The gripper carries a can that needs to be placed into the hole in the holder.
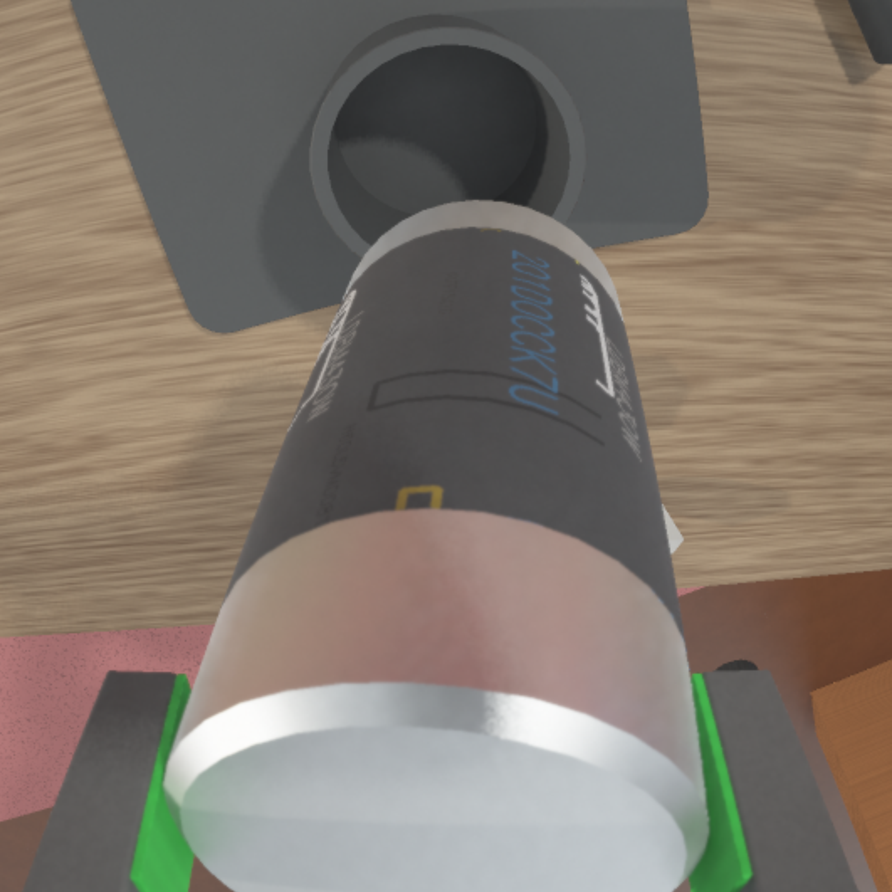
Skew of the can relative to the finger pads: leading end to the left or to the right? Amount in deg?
5° right
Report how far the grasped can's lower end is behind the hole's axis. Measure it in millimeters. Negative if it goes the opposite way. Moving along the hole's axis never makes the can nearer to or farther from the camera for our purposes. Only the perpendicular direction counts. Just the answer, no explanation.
13.0
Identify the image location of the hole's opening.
(450, 161)
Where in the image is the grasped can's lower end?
(482, 326)
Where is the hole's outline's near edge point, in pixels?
(414, 49)
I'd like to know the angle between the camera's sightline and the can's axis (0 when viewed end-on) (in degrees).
27
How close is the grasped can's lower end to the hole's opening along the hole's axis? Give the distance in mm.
Can't tell exactly from nearly end-on: about 46 to 67 mm. A side view would help.
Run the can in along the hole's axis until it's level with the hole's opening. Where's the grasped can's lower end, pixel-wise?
(452, 215)
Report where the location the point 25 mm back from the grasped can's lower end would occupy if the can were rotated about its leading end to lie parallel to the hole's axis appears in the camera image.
(501, 400)
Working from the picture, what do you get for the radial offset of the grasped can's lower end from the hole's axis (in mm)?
13.4
